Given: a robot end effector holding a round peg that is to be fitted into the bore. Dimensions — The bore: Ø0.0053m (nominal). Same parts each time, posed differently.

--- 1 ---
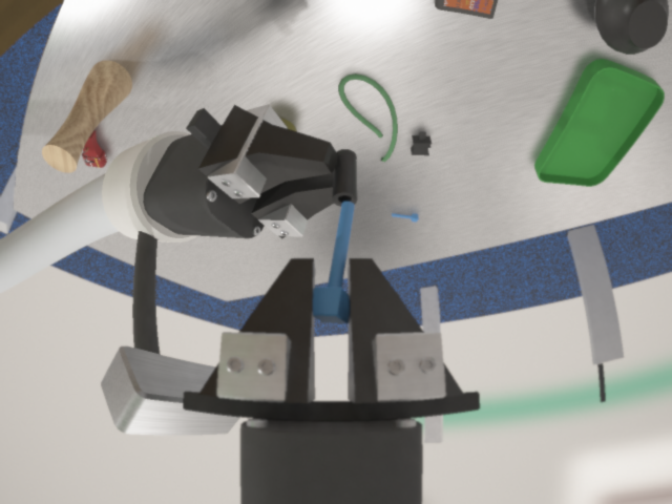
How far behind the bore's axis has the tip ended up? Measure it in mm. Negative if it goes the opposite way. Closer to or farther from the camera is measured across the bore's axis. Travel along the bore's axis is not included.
-3

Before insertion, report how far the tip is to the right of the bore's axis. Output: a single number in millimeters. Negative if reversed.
1

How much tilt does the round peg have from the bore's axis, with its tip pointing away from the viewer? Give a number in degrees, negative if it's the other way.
1
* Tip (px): (348, 205)
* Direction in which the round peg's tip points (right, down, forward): [0.16, -0.89, 0.43]

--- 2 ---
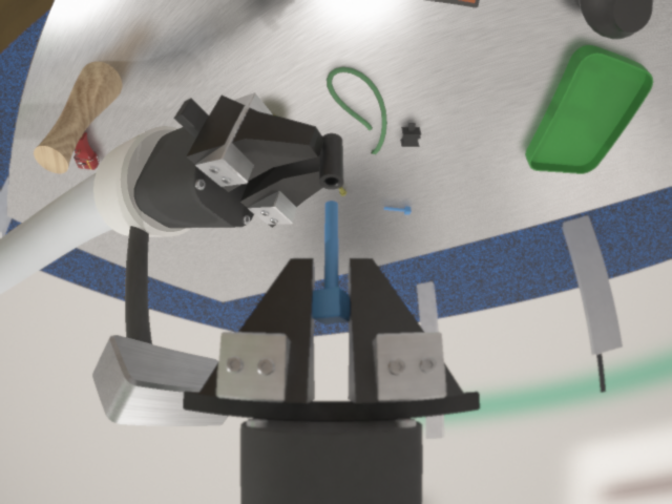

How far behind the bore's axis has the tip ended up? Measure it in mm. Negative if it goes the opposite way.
0

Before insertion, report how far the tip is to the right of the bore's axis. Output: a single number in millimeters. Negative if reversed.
0

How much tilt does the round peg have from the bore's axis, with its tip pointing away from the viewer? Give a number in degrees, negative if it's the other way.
0
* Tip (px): (331, 204)
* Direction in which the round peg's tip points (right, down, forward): [0.00, -0.91, 0.42]

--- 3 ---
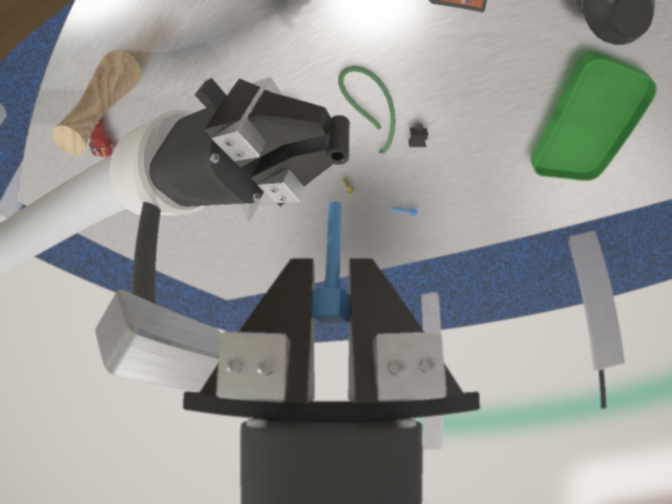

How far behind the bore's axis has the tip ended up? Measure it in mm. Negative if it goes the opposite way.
0

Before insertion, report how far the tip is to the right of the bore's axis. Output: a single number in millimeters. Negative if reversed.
0

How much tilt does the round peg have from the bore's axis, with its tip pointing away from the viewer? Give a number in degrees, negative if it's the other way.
0
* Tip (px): (335, 205)
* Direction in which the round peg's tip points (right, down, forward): [0.03, -0.90, 0.44]
